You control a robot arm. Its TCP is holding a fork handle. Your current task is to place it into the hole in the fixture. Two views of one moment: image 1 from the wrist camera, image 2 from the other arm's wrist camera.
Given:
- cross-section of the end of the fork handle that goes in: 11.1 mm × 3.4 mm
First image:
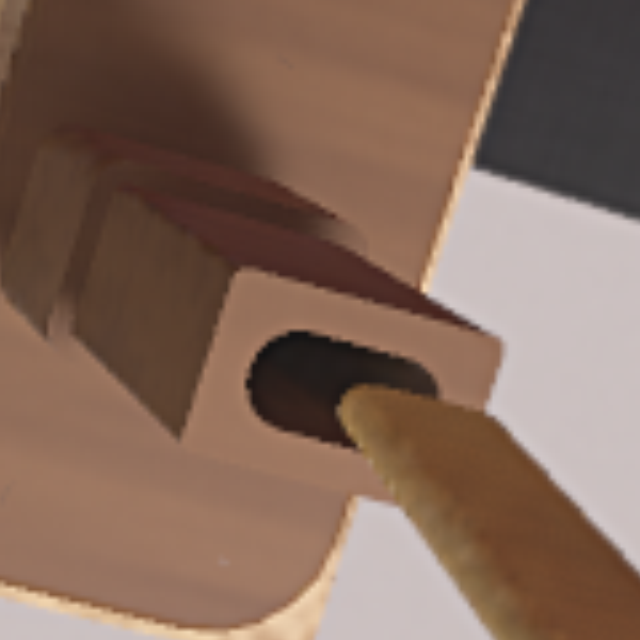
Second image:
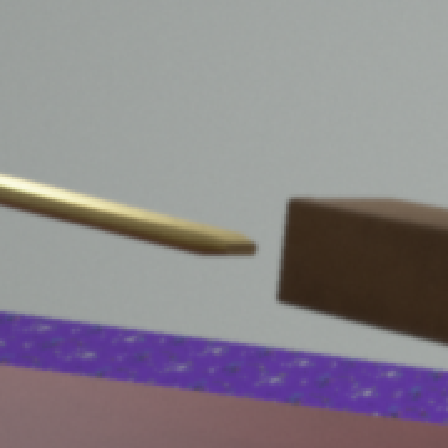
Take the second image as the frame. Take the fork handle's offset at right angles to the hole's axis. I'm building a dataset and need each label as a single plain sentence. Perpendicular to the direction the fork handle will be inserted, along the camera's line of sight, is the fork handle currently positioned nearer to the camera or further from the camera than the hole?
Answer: It is positioned nearer to the camera.
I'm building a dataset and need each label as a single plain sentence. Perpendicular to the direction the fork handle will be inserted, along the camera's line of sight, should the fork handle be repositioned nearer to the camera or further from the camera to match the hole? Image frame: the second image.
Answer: It should be repositioned further from the camera.
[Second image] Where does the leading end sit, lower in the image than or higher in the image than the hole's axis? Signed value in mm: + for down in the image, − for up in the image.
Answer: 3.2
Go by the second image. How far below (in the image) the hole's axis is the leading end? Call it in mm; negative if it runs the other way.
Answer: 3.2
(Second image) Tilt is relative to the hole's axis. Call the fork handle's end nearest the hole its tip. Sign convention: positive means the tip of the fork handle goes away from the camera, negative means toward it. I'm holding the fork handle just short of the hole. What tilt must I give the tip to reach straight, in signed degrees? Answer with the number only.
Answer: -8.4
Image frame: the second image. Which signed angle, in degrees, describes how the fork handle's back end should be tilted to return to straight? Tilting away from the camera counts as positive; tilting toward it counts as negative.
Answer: +8.4°
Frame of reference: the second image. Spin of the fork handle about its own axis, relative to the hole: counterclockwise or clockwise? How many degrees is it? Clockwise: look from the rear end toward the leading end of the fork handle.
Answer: Counterclockwise, 3.4°
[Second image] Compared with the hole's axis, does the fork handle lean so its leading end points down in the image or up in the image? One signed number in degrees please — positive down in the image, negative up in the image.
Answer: 0.6
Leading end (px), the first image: (409, 408)
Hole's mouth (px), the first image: (344, 394)
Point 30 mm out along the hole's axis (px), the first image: (500, 512)
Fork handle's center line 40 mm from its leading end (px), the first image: (565, 600)
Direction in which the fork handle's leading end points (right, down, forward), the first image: [0.00, -0.16, 0.99]
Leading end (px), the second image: (241, 249)
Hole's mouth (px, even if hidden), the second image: (341, 248)
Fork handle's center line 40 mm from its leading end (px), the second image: (37, 199)
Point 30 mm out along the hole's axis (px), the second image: (196, 216)
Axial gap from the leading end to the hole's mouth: 17.0 mm
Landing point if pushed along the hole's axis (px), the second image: (327, 269)
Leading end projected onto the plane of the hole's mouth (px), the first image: (328, 350)
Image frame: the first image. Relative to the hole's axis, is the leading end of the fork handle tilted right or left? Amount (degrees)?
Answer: Right, 8.4°
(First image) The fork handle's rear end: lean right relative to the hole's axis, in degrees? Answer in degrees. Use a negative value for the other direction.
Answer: -8.4
